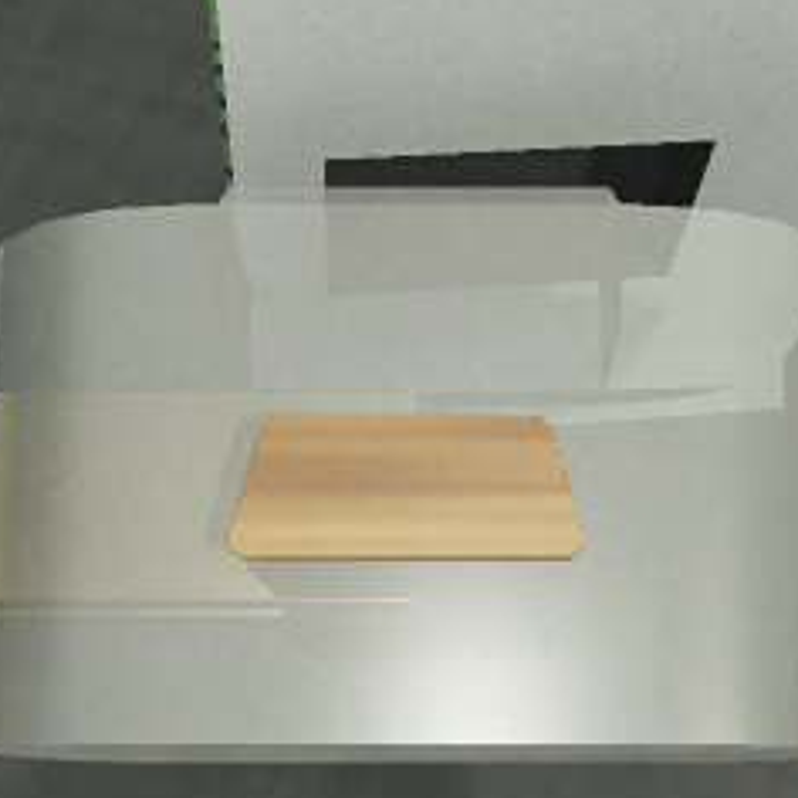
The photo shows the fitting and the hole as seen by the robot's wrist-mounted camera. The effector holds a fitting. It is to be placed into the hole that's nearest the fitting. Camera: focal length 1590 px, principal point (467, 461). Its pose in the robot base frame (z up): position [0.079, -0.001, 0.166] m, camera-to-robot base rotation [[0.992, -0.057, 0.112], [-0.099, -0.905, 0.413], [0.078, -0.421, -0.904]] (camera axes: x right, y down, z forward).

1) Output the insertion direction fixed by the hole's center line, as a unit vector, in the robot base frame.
[-0.02, 1.00, 0.00]
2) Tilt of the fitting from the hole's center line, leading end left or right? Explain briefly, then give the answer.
Leading end at (422, 230)
30 mm back along its center line: (420, 624)
If it were straight, that would be at (468, 601)
The difference has a component of 55.5 px left
At about 14.23 px/mm, that's 55.5 / 14.23 = 3.9 mm
Its rear end leans asin(3.9 / 30) = 7° that way, so its leading end points right
Answer: right
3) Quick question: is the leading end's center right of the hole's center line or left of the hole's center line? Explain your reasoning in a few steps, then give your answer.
Leading end at (422, 230), hole at (510, 222)
Gap along the axis ≈ 3.5 mm
Pushed straight in, it lands at (417, 191)
Its miss has a component of 87.9 px left
Scale that way ≈ 12.71 px/mm
Offset = 87.9 / 12.71 = 6.9 mm
Answer: left
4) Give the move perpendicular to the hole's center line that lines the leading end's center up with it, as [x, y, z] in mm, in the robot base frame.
[7.8, 0.1, -5.1]
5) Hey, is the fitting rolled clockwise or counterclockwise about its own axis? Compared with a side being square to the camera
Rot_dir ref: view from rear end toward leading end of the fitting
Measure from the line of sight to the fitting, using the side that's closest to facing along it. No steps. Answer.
counterclockwise
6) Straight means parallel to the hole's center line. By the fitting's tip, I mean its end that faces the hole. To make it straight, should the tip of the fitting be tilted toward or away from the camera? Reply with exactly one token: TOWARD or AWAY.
AWAY
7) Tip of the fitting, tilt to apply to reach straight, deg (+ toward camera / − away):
-12°
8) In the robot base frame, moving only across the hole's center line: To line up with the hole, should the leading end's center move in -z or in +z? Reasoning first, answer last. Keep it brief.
Move right ≈ 6.9 mm, along [0.99, 0.02, 0.15]
Move away from the camera ≈ 6.2 mm, along [0.15, 0.00, -0.99]
z: 6.9 × 0.15 + 6.2 × -0.99 = -5.1 mm
Answer: -z
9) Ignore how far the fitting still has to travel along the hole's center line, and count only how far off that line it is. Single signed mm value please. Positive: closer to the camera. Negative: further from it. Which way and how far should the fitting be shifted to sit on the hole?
-6.2
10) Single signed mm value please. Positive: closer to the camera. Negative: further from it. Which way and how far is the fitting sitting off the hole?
6.2
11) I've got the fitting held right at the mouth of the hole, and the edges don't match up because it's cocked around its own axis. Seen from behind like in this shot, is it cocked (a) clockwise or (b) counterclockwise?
b
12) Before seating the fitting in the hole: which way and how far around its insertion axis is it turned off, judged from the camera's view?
counterclockwise 5°
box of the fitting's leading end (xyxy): [229, 187, 609, 267]
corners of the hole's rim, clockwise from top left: (325, 159), (717, 139), (667, 276), (325, 297)
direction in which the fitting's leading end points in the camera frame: [0.00, -0.98, 0.21]
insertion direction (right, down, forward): [-0.12, -0.90, 0.41]
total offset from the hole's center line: 9.3 mm
